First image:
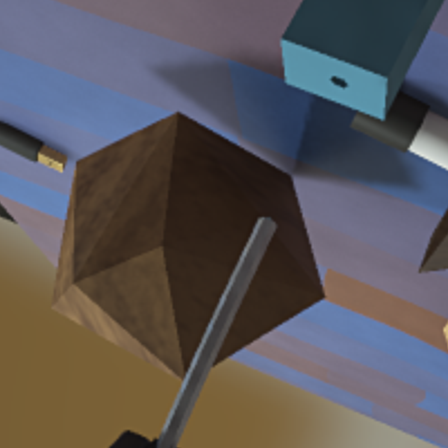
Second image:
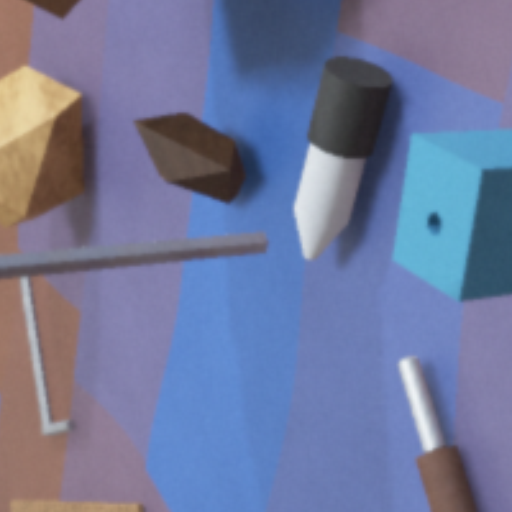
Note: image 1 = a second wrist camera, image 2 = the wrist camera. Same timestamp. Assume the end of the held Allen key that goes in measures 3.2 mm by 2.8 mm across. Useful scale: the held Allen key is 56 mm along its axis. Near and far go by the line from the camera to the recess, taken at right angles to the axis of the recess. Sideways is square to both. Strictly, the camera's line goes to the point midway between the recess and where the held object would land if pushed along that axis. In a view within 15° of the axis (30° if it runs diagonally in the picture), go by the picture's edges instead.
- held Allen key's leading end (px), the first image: (268, 220)
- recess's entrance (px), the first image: (339, 82)
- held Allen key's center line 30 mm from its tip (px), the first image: (192, 385)
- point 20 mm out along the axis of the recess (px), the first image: (290, 178)
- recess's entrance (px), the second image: (434, 223)
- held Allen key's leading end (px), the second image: (263, 242)
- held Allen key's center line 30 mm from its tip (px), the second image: (43, 263)
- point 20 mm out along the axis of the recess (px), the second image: (316, 234)
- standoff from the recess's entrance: 28.7 mm
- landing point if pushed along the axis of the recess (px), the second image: (437, 226)
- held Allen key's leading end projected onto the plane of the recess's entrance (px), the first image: (339, 80)
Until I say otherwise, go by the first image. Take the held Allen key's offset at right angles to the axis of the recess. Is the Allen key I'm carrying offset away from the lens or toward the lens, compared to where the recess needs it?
It's offset toward the lens.
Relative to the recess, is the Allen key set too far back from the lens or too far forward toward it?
Too far forward toward the lens, 0.7 mm.
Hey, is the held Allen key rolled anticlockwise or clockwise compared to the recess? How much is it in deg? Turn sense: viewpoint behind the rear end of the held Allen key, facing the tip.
Can't tell exactly from this view: somewhere between 26° clockwise and 9° anticlockwise. I'd look again from closer, or from another side.
